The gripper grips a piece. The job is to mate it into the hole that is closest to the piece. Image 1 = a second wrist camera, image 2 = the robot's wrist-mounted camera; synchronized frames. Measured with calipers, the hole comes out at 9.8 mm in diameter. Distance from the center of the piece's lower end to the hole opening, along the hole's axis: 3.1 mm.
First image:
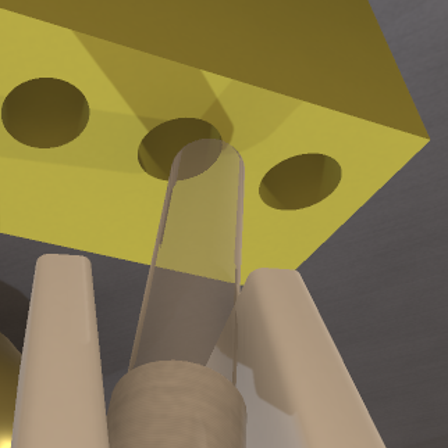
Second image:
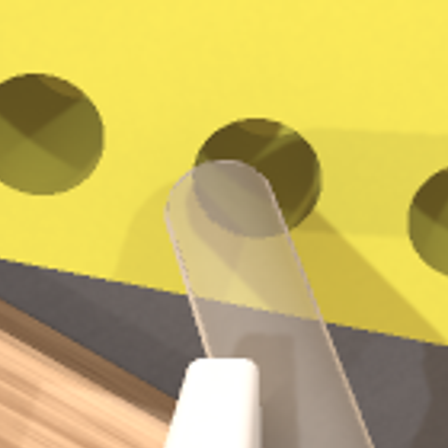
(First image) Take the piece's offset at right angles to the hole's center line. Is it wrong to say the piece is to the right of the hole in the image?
No
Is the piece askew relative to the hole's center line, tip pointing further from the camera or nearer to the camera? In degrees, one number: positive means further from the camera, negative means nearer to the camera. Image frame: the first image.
21
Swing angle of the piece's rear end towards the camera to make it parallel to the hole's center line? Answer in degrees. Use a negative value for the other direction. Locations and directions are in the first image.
-21
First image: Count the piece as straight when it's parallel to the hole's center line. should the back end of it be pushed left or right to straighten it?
right
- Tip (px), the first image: [207, 168]
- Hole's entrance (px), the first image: [179, 150]
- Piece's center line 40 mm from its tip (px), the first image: [176, 416]
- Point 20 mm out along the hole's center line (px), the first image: [202, 288]
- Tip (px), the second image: [216, 200]
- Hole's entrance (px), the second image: [257, 178]
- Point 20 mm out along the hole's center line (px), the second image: [240, 296]
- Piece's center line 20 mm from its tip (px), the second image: [281, 384]
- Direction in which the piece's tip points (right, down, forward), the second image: [-0.28, -0.56, 0.78]
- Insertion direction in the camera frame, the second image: [0.00, -0.34, 0.94]
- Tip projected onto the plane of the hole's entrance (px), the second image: [219, 184]
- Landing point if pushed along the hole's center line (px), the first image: [204, 150]
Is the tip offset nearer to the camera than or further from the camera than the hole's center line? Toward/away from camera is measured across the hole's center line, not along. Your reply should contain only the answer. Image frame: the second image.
Further
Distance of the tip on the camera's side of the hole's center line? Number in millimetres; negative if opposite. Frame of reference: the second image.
-1
